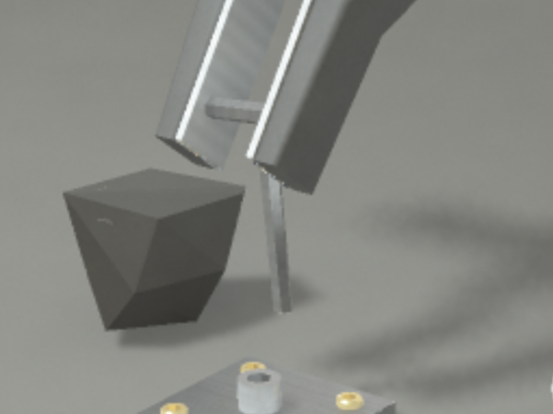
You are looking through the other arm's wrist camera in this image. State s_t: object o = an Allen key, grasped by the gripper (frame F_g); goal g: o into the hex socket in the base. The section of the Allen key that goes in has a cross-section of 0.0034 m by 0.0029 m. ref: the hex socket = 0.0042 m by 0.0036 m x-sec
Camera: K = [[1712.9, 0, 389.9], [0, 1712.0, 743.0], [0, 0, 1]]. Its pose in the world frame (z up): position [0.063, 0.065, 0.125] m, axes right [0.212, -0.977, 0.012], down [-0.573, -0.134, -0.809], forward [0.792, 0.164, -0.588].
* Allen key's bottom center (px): [283, 311]
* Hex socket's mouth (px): [259, 377]
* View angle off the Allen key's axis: 71 degrees
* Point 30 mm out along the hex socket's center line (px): [252, 195]
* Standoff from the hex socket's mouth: 8.3 mm
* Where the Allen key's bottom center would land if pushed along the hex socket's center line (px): [284, 358]
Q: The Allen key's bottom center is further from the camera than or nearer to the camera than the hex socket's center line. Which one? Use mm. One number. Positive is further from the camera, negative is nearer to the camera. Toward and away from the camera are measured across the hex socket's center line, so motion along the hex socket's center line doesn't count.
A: +7.5
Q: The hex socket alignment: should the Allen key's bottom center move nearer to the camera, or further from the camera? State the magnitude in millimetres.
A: 7.5 mm nearer
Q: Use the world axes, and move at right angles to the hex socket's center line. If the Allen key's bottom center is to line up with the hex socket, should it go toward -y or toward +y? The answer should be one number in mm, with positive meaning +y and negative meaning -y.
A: +2.1
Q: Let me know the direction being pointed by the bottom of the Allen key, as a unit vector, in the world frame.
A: [-0.03, -0.08, -1.00]
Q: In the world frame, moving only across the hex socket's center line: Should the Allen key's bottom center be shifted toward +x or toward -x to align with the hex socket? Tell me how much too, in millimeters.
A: 8.4 mm -x
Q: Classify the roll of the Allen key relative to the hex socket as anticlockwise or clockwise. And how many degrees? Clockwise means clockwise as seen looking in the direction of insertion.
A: Hard to tell from this view: probably between 33 degrees clockwise and 16 degrees anticlockwise. I'd look again from closer, or from another side.
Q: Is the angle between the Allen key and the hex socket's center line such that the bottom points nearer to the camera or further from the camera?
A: Nearer
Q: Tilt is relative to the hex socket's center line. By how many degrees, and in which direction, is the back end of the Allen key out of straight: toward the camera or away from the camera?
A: 3°, away from the camera
